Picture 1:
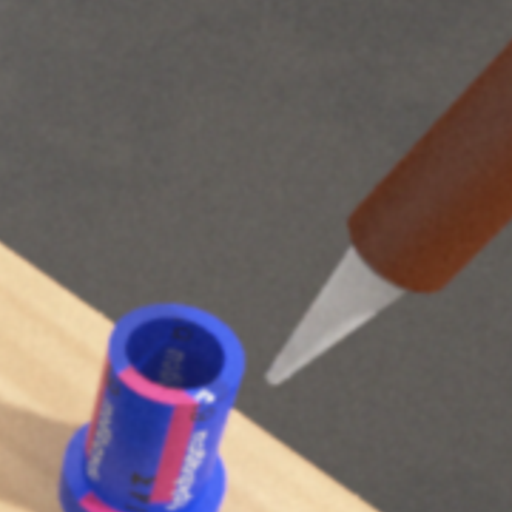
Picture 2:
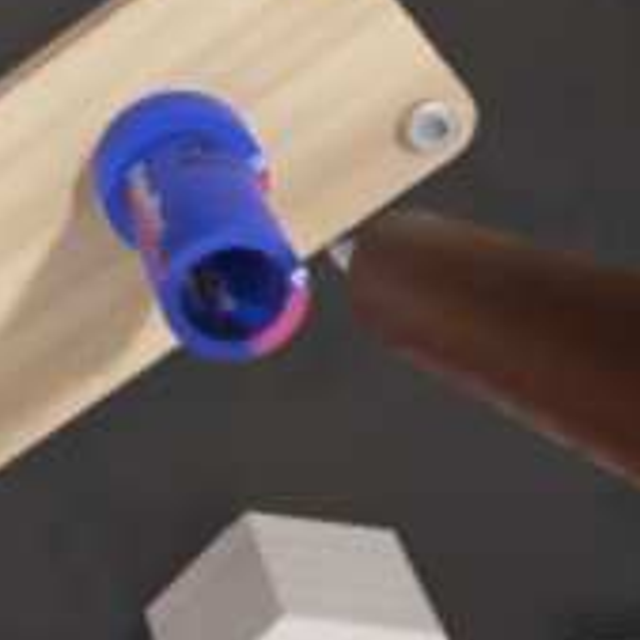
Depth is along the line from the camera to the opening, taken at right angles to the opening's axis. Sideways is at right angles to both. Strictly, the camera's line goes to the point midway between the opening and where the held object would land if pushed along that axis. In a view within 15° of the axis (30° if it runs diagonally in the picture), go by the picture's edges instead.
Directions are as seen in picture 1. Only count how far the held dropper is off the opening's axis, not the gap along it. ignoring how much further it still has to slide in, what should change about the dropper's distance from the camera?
make it farther
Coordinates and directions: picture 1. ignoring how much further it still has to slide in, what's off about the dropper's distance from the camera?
it's too close
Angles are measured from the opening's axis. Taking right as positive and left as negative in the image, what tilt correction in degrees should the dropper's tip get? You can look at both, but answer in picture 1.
22°
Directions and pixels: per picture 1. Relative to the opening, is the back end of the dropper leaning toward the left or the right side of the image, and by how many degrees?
Toward the right side, 22 degrees
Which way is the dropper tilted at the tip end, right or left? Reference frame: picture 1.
Left
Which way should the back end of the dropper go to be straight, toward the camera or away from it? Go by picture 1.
Toward the camera, by 11°.
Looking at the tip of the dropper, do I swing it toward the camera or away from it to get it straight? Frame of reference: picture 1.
Away
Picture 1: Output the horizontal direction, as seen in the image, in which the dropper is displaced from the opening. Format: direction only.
right
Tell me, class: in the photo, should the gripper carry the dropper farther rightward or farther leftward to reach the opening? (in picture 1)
It should carry it farther leftward.
